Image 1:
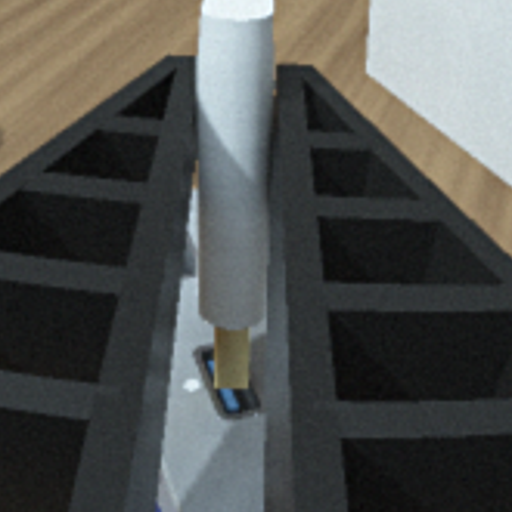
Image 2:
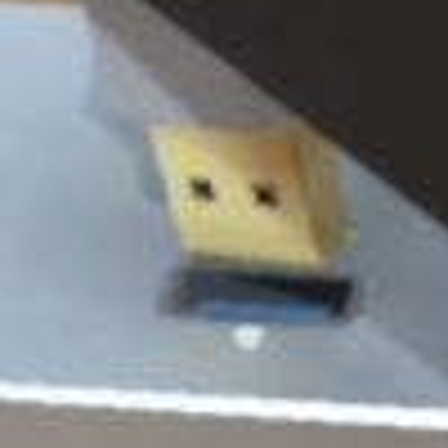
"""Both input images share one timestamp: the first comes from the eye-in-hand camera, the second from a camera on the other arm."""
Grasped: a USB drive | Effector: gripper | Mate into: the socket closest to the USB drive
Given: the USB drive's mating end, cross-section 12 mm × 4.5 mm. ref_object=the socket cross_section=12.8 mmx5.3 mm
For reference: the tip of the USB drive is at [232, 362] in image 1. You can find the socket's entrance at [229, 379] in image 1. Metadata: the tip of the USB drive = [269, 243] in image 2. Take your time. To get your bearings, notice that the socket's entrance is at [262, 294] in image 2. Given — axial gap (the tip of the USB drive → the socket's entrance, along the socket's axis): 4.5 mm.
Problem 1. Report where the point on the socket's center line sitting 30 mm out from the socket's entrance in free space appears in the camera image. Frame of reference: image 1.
[240, 221]

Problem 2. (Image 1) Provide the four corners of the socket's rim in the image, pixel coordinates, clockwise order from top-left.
[198, 351], [233, 344], [262, 408], [225, 416]

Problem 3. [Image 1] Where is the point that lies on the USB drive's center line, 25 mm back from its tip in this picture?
[234, 207]

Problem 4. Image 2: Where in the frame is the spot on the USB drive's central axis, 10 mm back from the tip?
[235, 123]

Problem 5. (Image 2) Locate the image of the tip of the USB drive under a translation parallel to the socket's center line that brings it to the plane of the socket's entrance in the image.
[272, 295]

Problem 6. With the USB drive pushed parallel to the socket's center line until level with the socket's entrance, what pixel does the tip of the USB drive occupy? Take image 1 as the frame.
[231, 382]

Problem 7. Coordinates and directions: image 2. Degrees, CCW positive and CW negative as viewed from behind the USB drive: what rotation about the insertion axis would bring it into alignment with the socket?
20°

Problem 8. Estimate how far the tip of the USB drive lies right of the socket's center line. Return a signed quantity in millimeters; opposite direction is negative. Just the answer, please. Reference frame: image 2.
1

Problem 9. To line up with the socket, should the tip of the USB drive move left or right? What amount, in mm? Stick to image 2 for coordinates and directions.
1 mm left

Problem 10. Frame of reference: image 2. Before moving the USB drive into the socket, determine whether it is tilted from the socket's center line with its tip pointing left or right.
right
